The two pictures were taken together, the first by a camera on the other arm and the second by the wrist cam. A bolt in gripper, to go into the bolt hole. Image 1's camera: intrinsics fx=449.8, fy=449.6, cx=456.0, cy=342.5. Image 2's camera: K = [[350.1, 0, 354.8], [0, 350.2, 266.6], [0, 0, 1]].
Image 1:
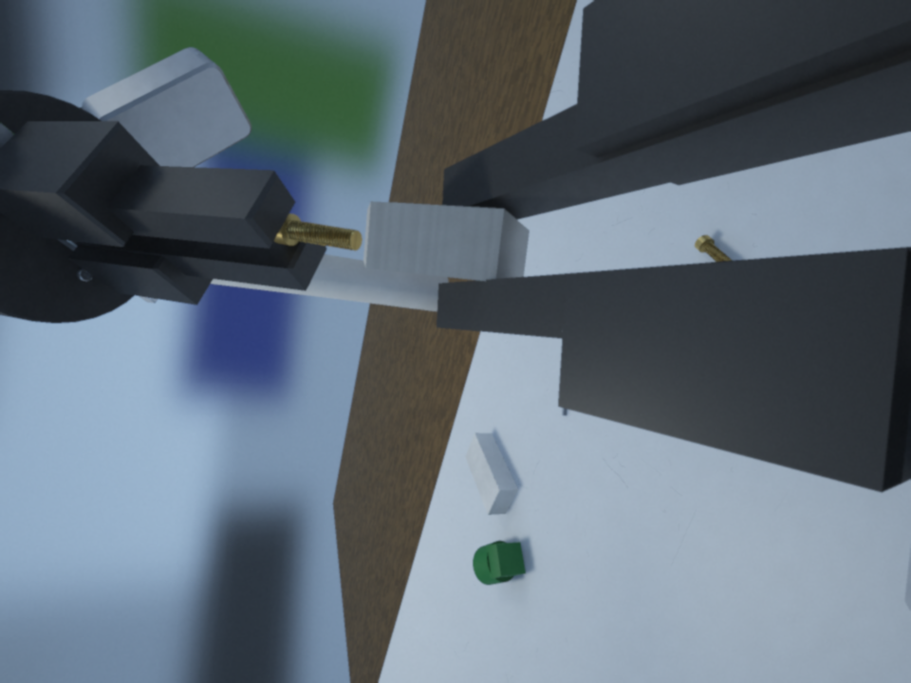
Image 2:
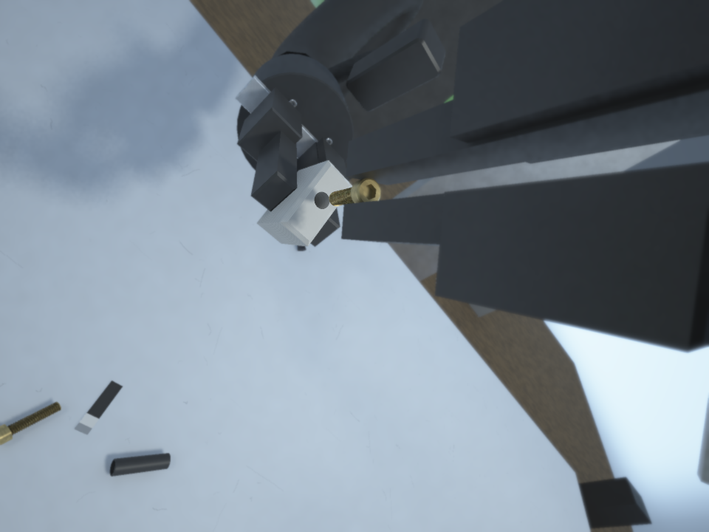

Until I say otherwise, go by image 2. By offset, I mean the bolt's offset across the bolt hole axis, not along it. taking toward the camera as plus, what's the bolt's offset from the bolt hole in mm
-0.6 mm

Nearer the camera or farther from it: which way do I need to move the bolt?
Nearer the camera.

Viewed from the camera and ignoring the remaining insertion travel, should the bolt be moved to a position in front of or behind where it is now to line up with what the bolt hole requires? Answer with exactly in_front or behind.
in_front

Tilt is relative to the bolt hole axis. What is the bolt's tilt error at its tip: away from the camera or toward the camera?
The tip is off by 4° away from the camera.

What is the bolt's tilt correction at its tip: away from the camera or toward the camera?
The tip needs 4° toward the camera.

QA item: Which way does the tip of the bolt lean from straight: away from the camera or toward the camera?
The tip leans 4° away from the camera.
